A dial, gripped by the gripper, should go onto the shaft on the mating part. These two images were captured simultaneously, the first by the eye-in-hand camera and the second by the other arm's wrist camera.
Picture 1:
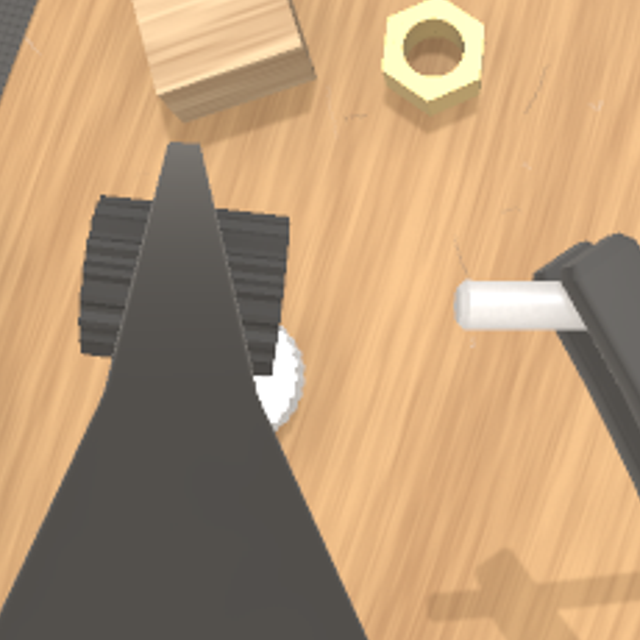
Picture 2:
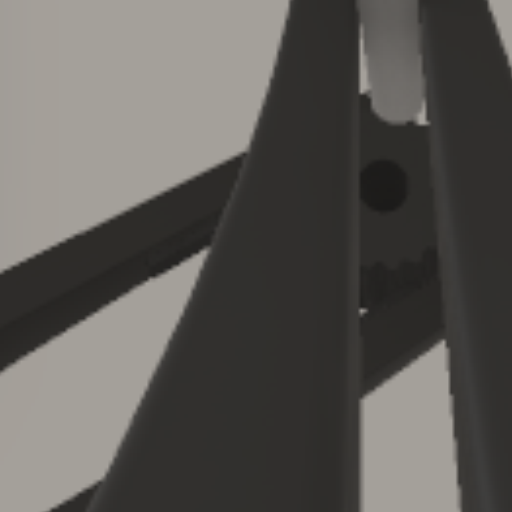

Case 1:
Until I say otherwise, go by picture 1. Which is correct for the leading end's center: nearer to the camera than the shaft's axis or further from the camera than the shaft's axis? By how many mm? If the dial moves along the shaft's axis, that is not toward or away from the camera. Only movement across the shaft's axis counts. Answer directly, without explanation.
3 mm nearer

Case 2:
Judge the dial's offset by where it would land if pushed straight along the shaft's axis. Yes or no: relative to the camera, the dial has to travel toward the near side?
No

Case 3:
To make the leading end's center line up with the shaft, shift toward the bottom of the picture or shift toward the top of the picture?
Down

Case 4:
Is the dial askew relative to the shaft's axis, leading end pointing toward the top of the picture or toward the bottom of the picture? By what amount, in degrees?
5.5 degrees down

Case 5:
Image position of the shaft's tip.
[457, 304]

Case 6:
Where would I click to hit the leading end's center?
[280, 296]

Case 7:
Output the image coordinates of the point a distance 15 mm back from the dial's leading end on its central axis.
[161, 283]

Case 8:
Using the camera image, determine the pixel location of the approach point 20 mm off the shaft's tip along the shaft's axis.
[304, 302]

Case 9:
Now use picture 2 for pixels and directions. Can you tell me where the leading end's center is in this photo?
[383, 185]

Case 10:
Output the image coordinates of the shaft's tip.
[398, 101]

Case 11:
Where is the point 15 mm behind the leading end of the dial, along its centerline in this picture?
[389, 223]

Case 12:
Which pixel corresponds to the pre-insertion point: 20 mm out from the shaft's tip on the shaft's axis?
[406, 178]

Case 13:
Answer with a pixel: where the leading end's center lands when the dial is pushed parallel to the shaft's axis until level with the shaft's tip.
[371, 97]

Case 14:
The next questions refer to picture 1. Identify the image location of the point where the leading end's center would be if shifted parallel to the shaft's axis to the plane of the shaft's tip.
[462, 299]

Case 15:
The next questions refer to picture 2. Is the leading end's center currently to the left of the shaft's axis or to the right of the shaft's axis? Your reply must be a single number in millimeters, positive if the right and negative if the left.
-3

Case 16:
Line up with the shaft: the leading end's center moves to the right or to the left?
Right
